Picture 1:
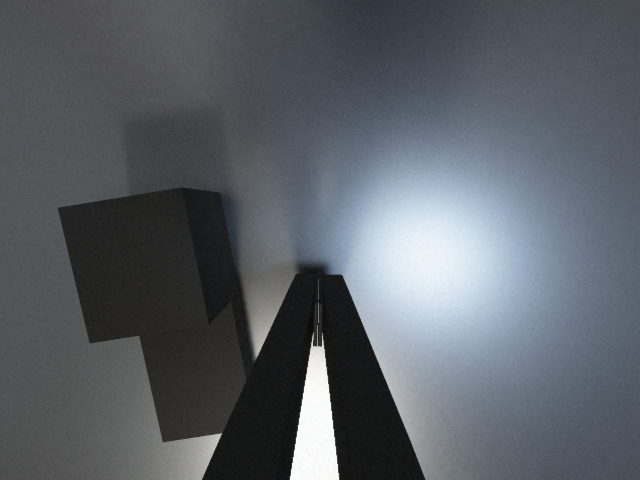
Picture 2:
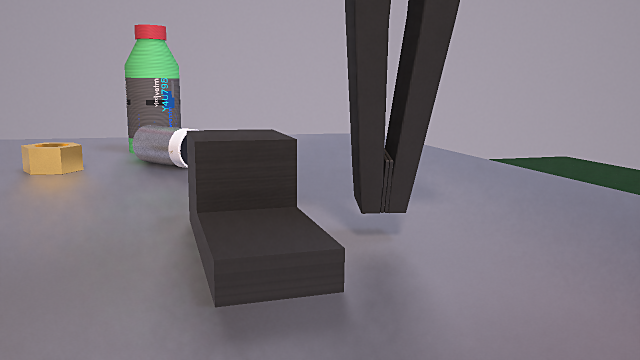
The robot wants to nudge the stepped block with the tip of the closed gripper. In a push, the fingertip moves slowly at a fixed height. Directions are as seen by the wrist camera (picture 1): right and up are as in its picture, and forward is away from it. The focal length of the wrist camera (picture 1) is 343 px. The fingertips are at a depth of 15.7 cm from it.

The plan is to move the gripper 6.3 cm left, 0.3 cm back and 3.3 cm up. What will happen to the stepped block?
It slides, and turns counterclockwise by about 25° (seen from above).
